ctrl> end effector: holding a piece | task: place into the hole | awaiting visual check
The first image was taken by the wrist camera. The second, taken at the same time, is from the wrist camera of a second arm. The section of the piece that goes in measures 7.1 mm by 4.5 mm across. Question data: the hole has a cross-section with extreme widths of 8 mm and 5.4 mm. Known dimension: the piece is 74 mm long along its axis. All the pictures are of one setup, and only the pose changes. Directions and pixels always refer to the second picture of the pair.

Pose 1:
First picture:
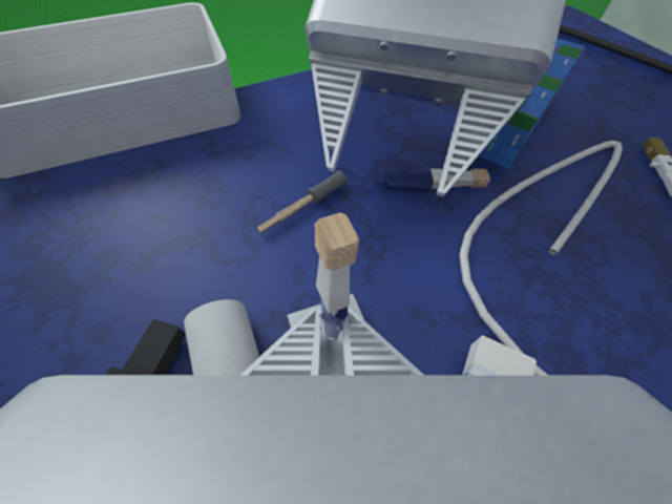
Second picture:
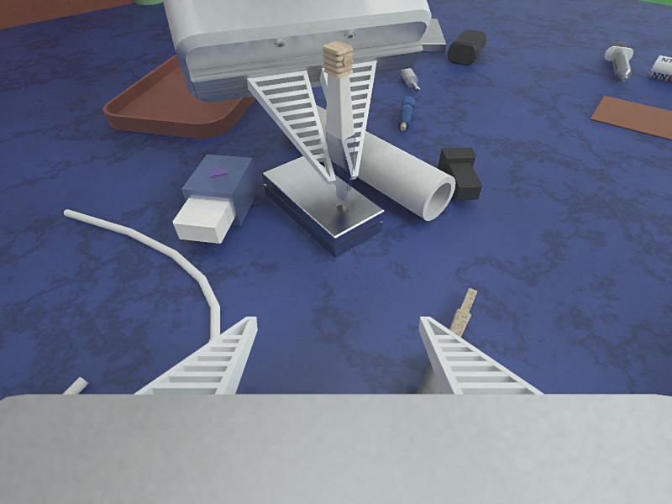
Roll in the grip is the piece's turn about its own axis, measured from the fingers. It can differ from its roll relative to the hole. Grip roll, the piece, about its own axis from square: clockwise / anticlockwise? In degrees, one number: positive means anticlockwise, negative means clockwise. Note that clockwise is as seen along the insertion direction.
21.9
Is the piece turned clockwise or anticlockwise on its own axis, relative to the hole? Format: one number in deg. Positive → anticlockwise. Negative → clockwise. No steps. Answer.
2.5
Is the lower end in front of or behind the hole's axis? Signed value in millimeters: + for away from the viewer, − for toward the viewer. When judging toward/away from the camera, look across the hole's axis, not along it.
2
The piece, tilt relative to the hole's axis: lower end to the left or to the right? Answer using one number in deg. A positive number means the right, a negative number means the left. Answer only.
1.3

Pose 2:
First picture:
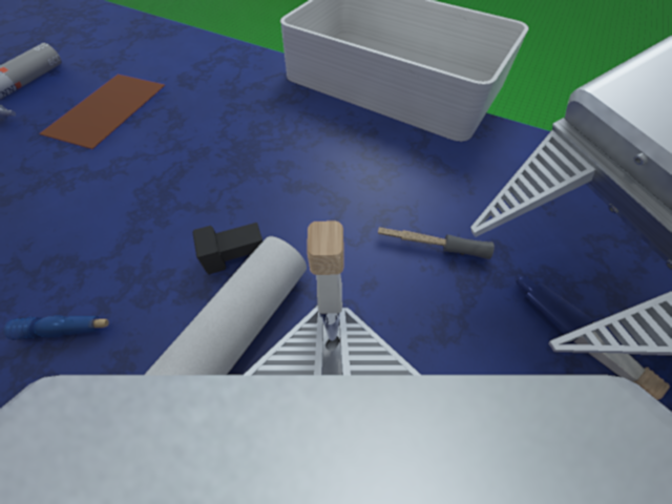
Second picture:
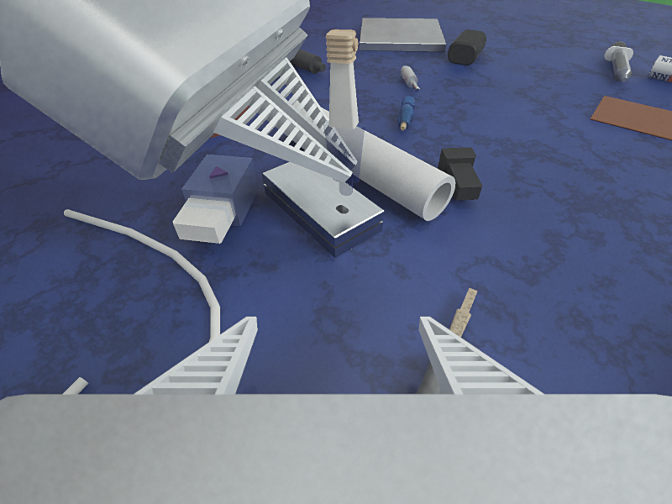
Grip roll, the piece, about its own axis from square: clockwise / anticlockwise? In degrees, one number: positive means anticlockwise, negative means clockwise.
0.0
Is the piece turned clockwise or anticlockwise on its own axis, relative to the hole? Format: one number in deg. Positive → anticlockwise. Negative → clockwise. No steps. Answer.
34.9
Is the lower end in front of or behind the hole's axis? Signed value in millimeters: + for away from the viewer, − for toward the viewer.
0
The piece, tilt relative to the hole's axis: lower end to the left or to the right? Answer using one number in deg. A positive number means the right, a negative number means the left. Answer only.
2.0

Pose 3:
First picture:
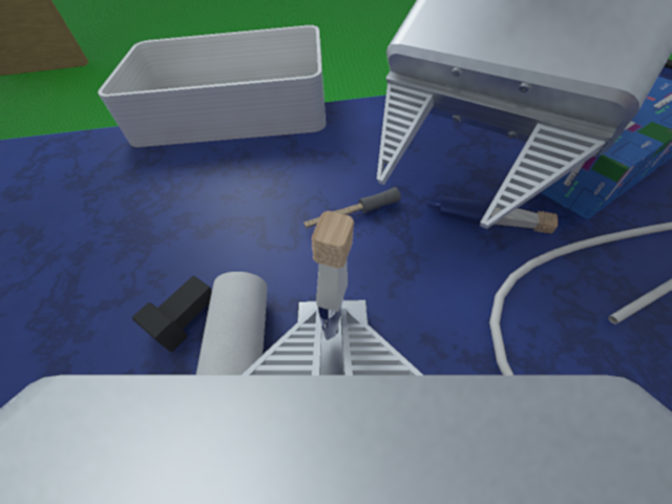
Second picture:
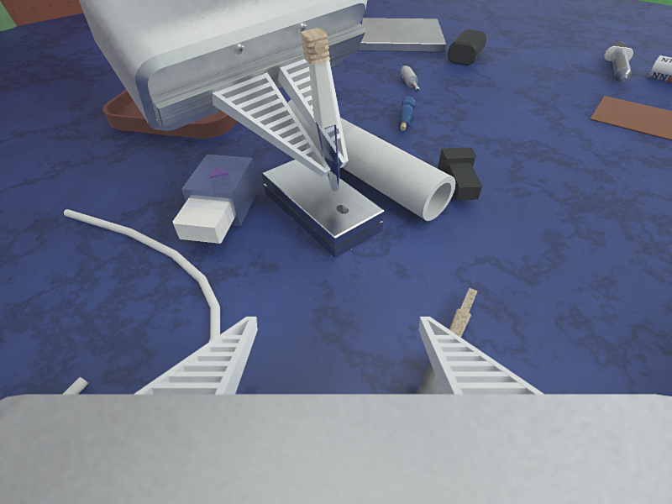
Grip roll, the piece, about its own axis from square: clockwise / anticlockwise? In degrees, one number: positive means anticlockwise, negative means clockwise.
-17.7
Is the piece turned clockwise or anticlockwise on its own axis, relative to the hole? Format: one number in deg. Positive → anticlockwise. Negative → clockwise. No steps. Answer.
-17.7
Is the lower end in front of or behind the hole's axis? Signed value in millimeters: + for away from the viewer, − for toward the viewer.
5
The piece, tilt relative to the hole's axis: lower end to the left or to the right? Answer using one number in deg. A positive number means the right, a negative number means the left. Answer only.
5.7

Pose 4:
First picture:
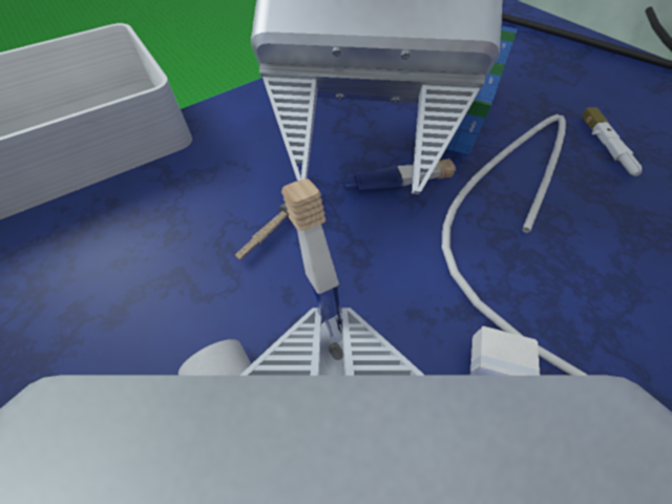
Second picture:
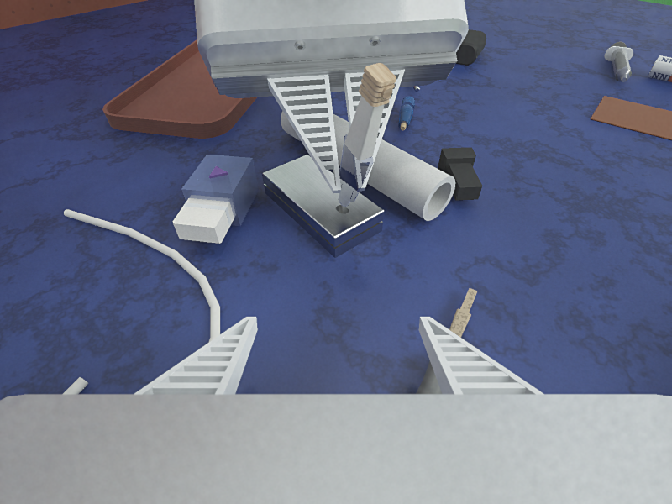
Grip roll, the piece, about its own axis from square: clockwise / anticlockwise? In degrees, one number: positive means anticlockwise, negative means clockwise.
25.5
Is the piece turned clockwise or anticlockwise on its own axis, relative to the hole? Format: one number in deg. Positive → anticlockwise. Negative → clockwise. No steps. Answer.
-4.3
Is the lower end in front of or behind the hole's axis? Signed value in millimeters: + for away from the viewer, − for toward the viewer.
-4
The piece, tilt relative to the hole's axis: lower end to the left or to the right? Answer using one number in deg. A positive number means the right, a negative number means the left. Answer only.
-10.2

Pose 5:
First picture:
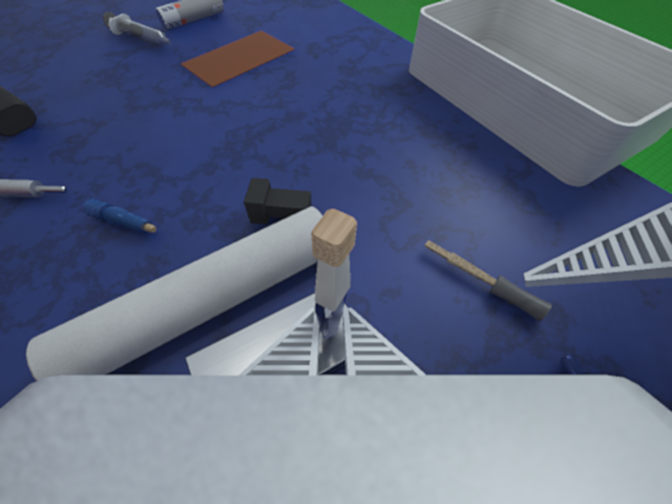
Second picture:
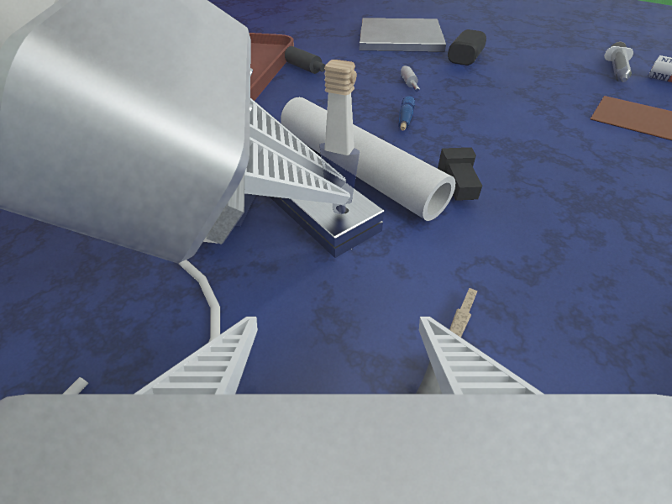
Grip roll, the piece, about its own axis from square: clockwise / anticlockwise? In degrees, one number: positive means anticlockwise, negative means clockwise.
-30.5
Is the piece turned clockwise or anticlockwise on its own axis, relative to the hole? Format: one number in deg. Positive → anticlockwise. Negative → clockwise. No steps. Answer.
30.2
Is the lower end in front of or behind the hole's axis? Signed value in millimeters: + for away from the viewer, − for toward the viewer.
-4
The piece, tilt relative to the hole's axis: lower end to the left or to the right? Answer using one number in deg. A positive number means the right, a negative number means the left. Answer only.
-0.6

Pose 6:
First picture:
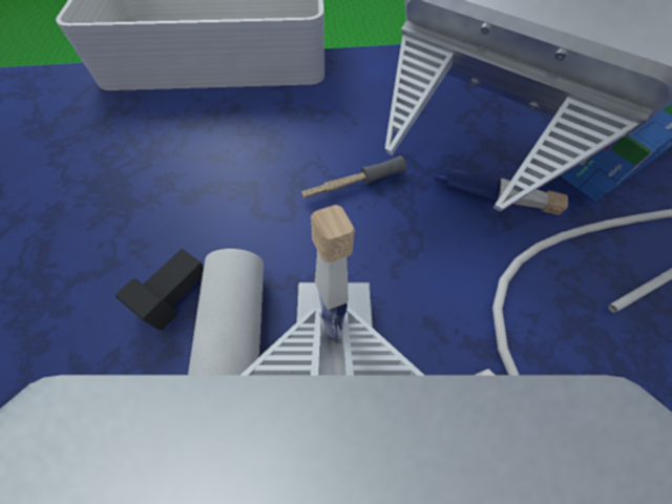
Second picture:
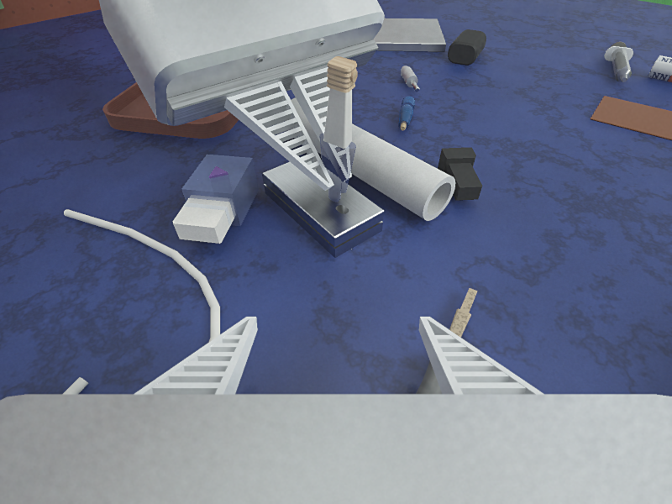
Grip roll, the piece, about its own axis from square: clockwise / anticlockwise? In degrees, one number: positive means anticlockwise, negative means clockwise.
22.8
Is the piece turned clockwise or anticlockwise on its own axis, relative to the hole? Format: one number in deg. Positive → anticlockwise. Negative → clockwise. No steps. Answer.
22.8
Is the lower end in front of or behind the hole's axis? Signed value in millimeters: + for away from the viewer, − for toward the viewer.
8
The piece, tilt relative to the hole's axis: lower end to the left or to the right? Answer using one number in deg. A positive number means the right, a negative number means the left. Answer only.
-3.3
